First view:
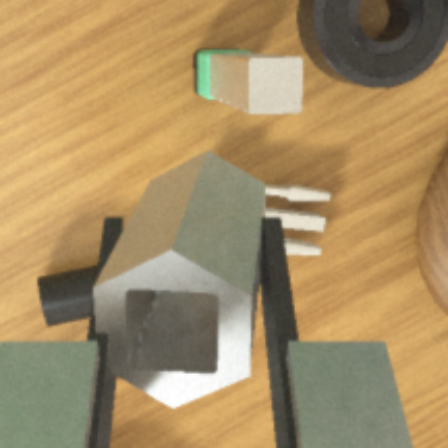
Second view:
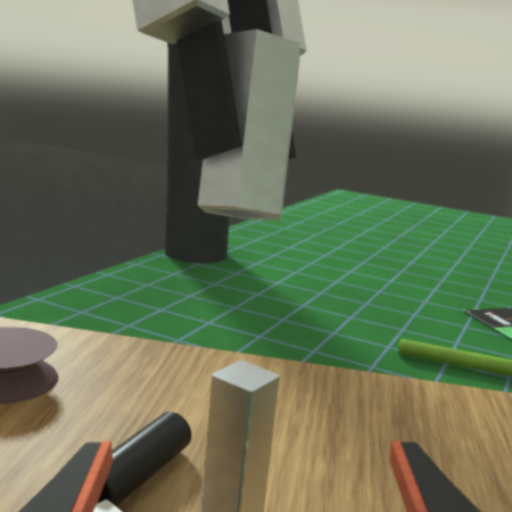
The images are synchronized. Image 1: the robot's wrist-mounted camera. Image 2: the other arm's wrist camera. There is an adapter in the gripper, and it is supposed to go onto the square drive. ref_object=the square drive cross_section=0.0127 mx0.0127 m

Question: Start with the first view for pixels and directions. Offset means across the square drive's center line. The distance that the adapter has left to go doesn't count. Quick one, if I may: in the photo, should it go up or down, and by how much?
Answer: Up, 22.0 mm
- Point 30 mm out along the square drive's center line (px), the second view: (257, 259)
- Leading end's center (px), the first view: (207, 213)
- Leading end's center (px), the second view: (240, 213)
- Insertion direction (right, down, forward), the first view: [-0.15, -0.25, 0.96]
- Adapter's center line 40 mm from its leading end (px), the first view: (178, 312)
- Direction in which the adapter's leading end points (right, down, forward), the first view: [0.13, -0.40, 0.91]
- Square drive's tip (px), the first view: (275, 85)
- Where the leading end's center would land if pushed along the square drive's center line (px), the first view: (183, 182)
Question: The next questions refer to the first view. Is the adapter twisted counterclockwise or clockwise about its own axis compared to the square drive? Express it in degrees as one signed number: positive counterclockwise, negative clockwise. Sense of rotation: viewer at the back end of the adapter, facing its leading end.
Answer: 0
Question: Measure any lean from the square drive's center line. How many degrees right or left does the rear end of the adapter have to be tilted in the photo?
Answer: 16° right.
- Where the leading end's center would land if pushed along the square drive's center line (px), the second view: (230, 328)
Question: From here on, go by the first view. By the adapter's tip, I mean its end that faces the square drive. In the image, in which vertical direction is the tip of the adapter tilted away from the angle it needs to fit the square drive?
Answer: Up
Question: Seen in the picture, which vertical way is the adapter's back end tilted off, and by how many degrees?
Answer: Down, 9°
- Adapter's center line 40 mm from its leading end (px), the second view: (257, 69)
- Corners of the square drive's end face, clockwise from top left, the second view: (210, 374), (240, 359), (281, 375), (251, 392)
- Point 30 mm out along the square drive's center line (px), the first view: (314, 94)
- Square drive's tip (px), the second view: (246, 375)
